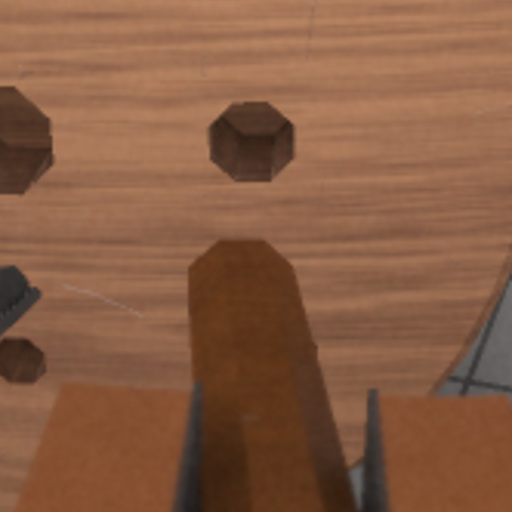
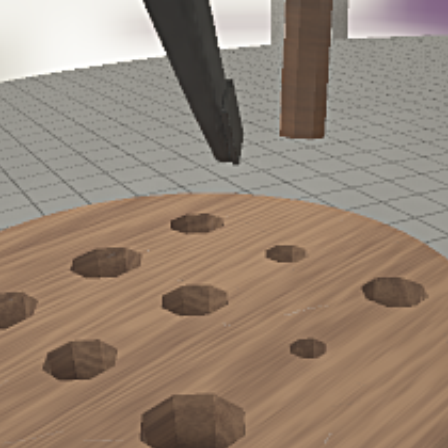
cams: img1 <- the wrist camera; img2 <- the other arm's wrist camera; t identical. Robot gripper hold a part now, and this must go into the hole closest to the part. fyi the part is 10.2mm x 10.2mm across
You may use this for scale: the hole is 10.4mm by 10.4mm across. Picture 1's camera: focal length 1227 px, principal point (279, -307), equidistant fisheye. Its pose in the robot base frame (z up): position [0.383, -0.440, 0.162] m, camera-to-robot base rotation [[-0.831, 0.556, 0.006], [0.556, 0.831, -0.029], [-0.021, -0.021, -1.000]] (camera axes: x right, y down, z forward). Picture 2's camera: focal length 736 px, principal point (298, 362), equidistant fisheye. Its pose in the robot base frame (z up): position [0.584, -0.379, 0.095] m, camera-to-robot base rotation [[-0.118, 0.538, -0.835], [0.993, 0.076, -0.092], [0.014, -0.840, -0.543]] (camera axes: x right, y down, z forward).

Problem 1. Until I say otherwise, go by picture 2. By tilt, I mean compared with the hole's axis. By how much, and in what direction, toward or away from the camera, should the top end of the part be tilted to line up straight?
6° toward the camera
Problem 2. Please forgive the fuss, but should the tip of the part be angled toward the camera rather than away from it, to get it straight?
No
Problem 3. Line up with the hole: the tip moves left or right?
left
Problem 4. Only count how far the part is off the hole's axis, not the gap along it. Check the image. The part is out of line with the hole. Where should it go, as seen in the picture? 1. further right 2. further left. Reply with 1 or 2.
2
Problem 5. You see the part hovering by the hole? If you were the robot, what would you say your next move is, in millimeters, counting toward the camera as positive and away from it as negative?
-3 mm
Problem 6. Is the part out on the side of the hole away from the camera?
No
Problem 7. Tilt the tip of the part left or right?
Right
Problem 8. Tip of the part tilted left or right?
Left
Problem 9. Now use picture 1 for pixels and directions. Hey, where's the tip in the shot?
(240, 285)
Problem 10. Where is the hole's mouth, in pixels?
(251, 142)
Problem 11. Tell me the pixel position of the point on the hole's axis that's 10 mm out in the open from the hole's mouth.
(247, 171)
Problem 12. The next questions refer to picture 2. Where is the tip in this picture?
(301, 135)
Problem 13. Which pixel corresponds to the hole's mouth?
(286, 253)
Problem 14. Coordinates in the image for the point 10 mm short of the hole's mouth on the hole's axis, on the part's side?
(286, 216)
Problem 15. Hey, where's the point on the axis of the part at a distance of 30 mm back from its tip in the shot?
(308, 6)
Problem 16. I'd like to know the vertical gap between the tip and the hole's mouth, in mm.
31 mm
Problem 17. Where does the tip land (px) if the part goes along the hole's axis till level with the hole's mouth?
(299, 258)
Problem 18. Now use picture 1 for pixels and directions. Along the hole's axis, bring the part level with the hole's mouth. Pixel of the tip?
(253, 174)
